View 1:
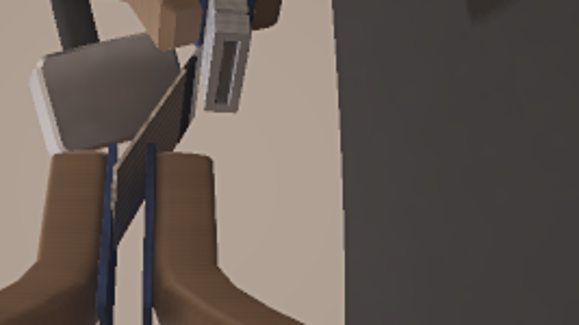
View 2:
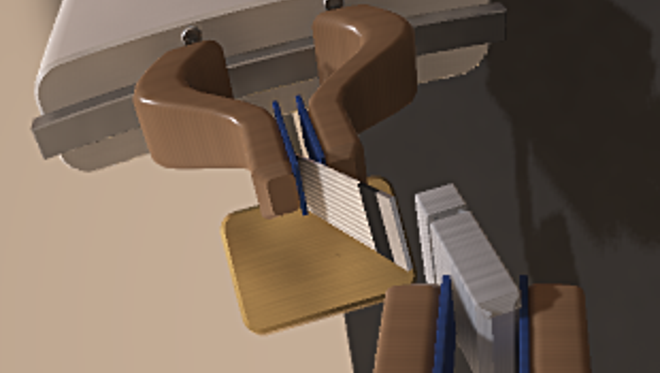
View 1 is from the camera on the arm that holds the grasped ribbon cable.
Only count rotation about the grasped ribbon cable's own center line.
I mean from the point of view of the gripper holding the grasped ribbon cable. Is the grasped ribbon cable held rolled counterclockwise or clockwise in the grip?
Clockwise

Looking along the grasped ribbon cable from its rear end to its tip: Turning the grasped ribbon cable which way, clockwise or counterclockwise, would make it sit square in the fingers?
Counterclockwise
